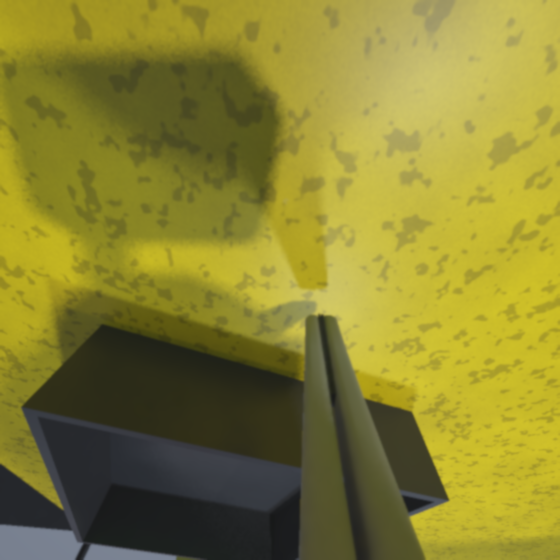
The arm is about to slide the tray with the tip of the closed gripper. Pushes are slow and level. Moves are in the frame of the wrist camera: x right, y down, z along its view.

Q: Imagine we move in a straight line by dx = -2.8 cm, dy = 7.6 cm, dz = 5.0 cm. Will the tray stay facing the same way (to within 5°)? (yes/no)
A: yes

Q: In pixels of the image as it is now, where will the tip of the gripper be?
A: (255, 441)

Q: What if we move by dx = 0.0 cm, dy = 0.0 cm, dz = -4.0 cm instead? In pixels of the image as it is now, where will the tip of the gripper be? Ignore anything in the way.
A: (358, 358)

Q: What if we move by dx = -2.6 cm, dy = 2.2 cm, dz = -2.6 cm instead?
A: (230, 434)
